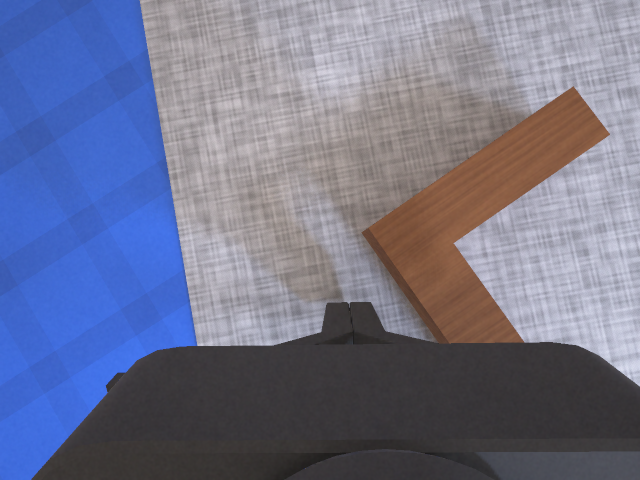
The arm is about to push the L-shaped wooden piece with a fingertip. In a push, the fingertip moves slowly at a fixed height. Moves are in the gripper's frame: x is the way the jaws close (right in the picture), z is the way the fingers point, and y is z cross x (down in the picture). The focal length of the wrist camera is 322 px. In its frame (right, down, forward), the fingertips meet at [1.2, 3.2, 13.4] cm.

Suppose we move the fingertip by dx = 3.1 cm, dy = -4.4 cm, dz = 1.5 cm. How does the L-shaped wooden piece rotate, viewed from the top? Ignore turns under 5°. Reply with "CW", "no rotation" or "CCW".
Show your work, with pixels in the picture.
The push goes from [348, 318] to [420, 205].
In the picture, it goes mostly up.
The center of mass is at [474, 257].
The push's line passes left of the center of mass.
Pushing up, left of the center of mass, turns it clockwise.
Answer: CW

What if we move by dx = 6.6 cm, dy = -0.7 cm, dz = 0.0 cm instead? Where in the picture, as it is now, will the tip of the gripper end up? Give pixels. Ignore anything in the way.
[512, 299]

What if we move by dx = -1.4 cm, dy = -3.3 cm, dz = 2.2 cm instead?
[315, 228]
